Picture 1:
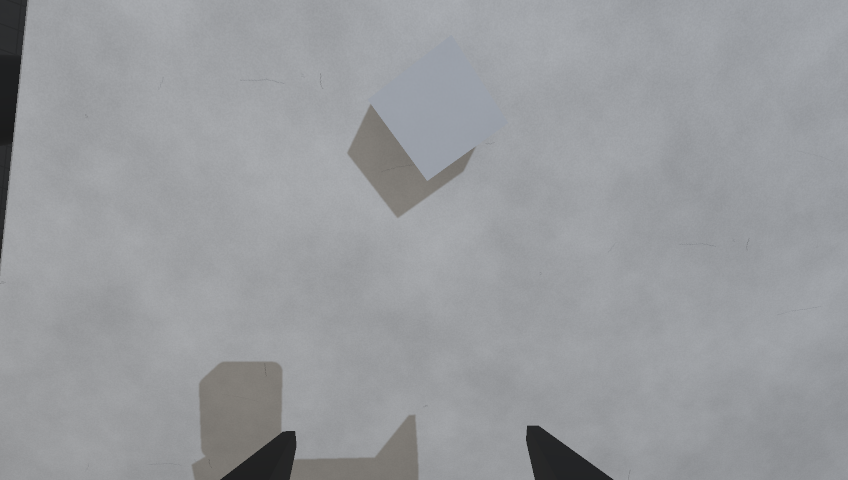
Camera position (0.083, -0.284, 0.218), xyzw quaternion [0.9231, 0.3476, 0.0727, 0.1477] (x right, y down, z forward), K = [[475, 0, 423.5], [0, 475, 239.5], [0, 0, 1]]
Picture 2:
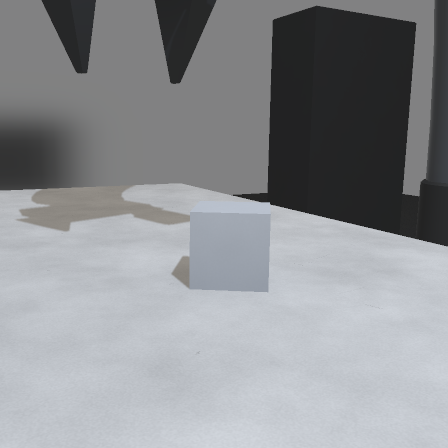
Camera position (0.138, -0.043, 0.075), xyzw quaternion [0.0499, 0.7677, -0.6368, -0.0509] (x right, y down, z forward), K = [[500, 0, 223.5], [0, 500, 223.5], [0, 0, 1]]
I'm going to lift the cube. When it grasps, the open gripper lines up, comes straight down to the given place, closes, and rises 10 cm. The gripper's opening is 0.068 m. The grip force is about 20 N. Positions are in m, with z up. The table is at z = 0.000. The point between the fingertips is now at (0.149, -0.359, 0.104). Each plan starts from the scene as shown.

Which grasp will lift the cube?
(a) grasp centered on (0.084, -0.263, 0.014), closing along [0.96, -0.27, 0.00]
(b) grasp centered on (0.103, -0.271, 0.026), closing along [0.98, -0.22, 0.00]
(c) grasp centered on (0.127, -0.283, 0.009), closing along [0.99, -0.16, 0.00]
(b)
